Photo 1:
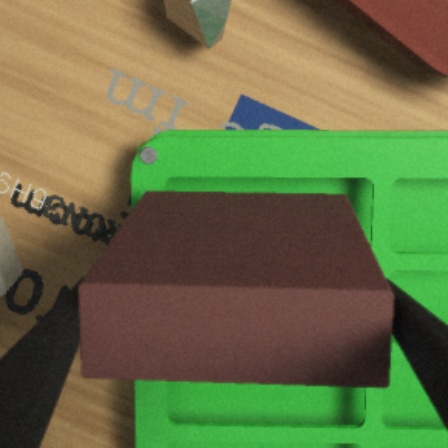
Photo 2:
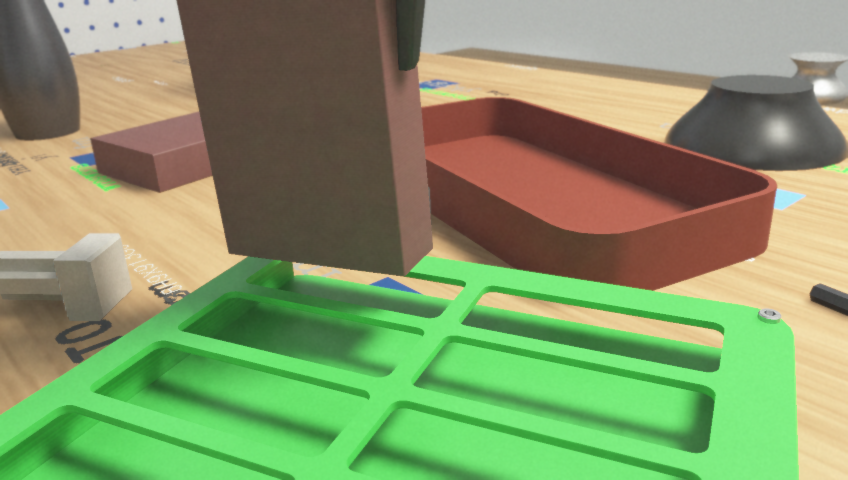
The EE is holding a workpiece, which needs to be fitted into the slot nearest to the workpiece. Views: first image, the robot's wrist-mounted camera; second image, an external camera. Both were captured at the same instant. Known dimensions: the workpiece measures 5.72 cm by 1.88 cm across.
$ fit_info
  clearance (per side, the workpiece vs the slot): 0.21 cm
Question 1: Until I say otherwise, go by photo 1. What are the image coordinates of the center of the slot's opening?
[268, 215]

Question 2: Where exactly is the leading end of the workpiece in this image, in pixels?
[244, 224]

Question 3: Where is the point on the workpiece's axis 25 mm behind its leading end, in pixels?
[242, 250]

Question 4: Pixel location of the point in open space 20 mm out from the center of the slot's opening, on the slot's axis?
[271, 232]

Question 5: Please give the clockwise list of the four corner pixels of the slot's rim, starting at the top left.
[164, 176], [374, 177], [371, 253], [164, 251]

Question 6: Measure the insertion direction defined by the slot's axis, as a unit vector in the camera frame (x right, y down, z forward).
[0.03, -0.17, 0.99]

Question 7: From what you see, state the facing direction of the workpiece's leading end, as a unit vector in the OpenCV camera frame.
[0.07, -0.18, 0.98]

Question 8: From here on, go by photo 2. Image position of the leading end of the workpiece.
[328, 250]

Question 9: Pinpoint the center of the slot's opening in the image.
[353, 281]

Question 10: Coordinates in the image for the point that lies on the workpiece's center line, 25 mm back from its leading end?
[316, 166]

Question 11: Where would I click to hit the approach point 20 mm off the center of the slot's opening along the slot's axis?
[348, 216]

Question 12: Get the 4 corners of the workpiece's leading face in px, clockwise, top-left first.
[227, 254], [266, 229], [434, 247], [404, 277]

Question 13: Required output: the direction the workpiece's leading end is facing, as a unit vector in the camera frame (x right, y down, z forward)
[0.08, 0.92, 0.38]

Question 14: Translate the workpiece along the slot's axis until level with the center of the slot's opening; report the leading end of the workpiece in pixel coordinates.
[331, 278]

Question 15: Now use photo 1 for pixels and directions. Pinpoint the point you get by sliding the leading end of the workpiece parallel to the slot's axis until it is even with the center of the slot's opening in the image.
[244, 217]

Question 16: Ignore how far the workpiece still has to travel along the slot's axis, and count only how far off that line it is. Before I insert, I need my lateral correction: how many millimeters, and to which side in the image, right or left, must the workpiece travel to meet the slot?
7.1 mm, right

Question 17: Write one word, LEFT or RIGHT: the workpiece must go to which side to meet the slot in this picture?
RIGHT

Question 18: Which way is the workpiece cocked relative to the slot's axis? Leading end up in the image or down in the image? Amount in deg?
Up, 0.6°

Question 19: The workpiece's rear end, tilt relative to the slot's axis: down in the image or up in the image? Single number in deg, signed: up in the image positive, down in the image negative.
-0.6

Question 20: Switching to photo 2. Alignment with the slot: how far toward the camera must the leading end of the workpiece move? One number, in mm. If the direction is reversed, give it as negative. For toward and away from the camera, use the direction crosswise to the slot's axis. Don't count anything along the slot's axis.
+3.4

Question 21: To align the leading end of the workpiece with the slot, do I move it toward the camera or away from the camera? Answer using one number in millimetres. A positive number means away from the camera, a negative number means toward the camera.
-3.4
